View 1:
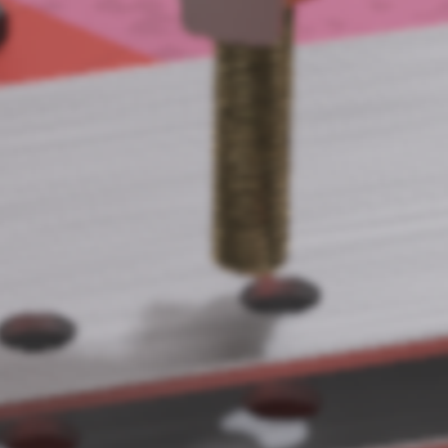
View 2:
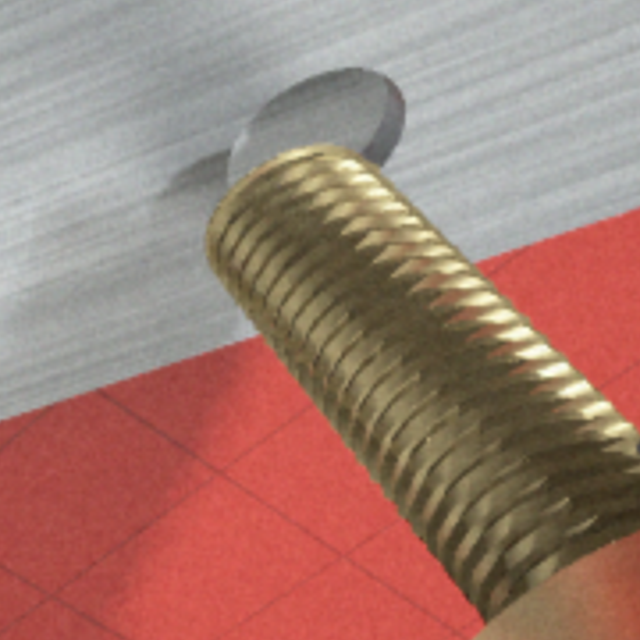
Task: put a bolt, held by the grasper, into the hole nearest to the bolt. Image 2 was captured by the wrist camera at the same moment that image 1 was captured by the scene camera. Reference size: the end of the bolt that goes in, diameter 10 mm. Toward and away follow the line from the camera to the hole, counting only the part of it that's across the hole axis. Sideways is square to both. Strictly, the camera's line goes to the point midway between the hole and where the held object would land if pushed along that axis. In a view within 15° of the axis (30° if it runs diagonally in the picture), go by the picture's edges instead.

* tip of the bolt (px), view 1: (249, 258)
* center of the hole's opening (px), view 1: (280, 295)
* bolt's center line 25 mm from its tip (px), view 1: (253, 73)
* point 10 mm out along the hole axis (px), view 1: (279, 222)
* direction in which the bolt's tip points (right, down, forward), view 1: [0.01, 0.89, 0.46]
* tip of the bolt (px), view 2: (285, 214)
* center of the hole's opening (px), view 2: (315, 146)
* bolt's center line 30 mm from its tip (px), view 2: (562, 530)
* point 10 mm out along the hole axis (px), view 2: (386, 226)
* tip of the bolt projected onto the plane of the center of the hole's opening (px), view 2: (249, 170)
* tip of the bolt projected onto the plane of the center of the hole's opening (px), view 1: (250, 300)

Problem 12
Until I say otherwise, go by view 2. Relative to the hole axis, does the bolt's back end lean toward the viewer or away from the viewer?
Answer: away

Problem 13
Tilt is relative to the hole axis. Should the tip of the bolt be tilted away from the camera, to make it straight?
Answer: Yes

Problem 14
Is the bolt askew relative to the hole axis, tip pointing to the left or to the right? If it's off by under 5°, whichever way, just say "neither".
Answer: neither

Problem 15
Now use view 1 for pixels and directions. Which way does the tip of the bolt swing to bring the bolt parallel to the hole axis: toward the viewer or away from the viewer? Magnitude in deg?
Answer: toward, 0.5°
